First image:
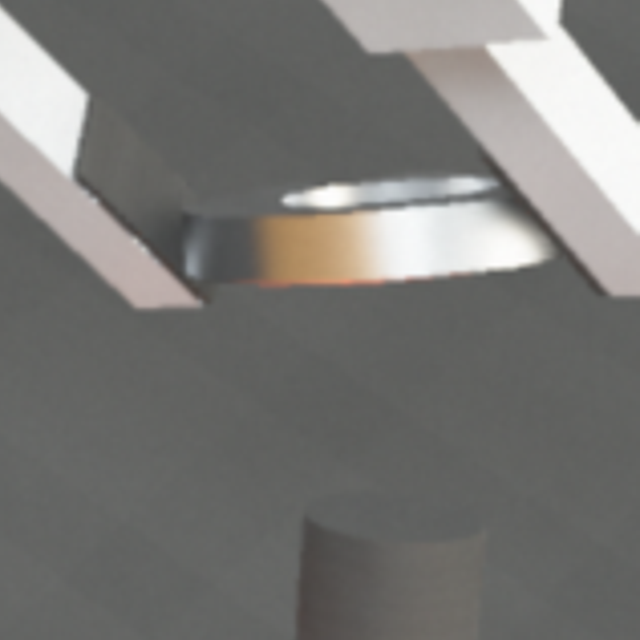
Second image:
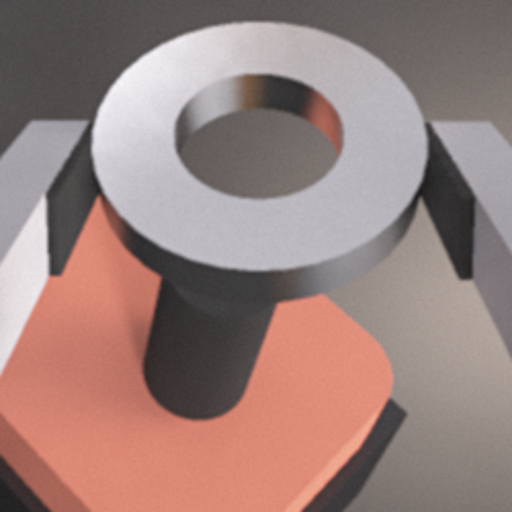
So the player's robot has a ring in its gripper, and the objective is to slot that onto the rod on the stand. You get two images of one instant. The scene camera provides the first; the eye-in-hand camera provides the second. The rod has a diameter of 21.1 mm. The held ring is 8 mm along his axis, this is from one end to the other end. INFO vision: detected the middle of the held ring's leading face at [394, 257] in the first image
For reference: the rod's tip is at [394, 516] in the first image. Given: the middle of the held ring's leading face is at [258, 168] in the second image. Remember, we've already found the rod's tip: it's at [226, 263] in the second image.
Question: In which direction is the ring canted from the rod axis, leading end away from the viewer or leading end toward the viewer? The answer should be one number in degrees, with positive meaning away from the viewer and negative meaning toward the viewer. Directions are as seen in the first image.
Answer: -6

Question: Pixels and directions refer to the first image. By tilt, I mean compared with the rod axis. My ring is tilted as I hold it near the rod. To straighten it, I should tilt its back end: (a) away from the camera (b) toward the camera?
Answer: b

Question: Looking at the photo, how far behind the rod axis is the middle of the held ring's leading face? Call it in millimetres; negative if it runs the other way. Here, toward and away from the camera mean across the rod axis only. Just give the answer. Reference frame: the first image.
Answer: -4.2

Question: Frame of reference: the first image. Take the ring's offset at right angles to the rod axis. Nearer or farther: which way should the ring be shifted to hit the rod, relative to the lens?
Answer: Farther

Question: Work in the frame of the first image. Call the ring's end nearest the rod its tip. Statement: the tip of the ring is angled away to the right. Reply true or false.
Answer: true

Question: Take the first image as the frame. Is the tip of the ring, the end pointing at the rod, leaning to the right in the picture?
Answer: Yes

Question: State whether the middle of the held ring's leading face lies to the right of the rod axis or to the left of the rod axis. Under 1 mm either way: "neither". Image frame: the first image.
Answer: left

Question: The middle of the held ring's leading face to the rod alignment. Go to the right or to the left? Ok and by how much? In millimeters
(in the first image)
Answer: right, 2.2 mm
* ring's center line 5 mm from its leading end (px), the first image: [391, 214]
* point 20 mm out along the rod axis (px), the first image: [406, 354]
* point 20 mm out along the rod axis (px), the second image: [246, 193]
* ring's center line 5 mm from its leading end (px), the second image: [258, 145]
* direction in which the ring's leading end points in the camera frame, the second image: [0.03, 0.72, 0.69]
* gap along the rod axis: 32.6 mm
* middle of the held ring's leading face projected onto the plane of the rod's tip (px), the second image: [223, 286]
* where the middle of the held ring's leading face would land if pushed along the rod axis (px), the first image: [374, 525]
